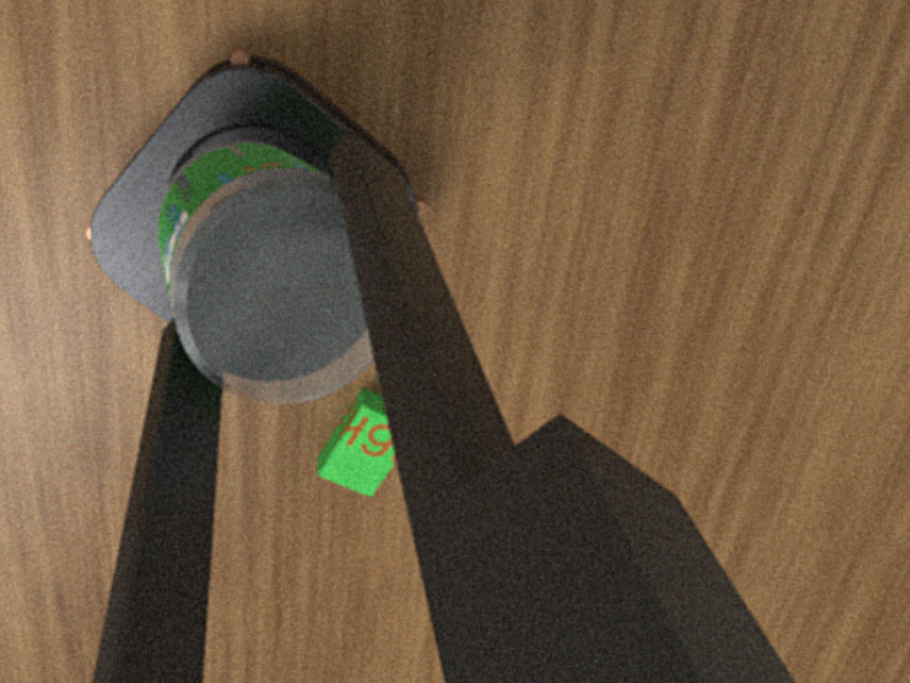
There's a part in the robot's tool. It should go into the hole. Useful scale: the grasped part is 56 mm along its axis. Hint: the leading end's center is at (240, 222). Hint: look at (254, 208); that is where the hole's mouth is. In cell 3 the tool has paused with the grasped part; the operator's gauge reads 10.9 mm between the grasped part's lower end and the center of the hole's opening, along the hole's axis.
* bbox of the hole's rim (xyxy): [173, 130, 336, 279]
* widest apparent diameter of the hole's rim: 163 px
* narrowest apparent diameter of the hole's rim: 148 px
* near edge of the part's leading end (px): (253, 148)
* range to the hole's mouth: 18.2 cm
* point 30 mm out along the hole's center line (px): (242, 262)
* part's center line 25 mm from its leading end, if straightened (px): (227, 271)
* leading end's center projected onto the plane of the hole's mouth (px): (244, 205)

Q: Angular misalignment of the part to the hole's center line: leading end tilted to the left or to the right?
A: left

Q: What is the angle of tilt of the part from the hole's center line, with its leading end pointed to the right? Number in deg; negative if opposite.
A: -14

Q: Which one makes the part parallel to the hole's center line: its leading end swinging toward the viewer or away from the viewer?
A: toward
